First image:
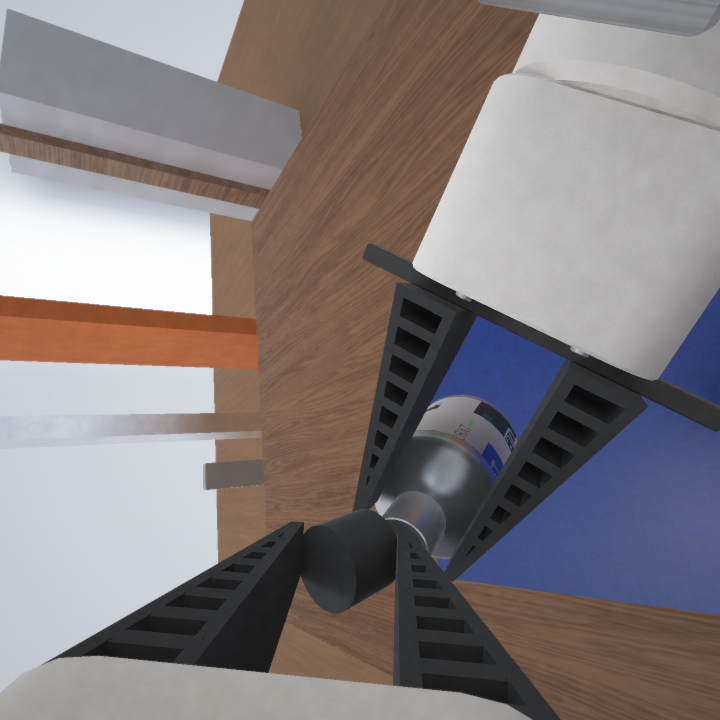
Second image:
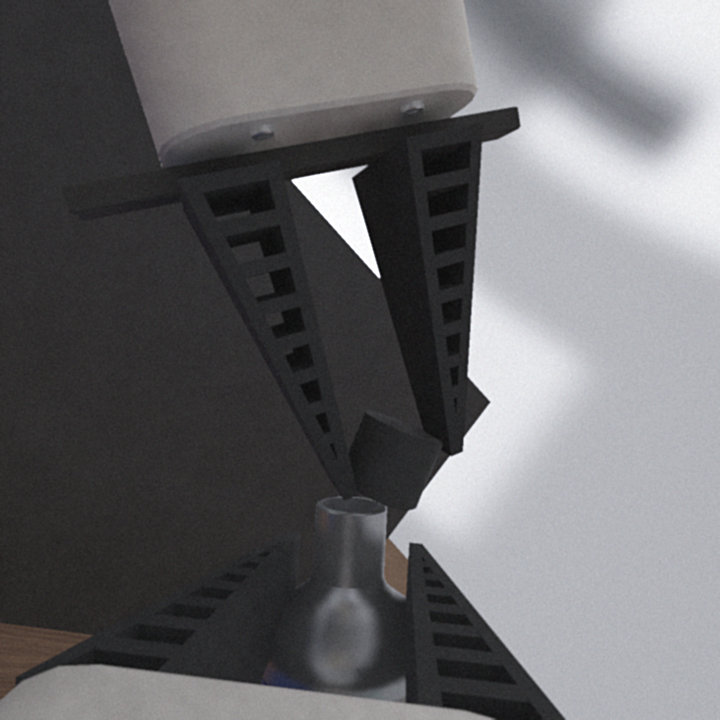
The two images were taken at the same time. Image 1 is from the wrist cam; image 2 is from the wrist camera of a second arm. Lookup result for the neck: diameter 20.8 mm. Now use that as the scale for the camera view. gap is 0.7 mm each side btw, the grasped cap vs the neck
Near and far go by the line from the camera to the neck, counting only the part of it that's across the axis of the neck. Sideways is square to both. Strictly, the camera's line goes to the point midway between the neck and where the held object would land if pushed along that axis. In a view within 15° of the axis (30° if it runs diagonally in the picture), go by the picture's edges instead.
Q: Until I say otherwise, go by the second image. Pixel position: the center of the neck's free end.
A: x=351, y=504

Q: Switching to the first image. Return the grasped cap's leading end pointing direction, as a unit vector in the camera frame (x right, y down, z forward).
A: [0.68, 0.00, 0.74]

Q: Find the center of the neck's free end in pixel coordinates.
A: x=398, y=547

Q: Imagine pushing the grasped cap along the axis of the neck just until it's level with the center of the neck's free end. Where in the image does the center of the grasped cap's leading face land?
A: x=376, y=540

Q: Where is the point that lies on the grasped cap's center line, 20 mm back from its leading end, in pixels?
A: x=326, y=568

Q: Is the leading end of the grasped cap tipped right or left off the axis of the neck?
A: Right

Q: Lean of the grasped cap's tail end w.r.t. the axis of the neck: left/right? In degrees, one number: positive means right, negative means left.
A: -19.5

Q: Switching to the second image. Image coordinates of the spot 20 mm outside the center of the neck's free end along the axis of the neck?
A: x=355, y=436

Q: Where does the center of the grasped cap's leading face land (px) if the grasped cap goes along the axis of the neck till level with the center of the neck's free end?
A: x=377, y=504

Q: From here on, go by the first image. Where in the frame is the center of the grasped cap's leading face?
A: x=371, y=547

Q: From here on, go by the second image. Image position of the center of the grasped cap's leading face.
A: x=378, y=489

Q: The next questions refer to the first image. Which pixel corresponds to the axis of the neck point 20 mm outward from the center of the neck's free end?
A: x=373, y=586

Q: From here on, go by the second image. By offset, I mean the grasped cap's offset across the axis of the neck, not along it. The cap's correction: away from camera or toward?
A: Toward the camera.

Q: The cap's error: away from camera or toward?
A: Away from the camera.

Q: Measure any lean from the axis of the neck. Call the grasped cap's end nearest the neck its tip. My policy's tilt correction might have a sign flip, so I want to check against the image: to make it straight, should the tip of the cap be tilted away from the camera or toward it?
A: The tip should be tilted toward the camera.

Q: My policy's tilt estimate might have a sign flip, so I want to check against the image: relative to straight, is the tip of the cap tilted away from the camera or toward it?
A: The tip is tilted away from the camera.
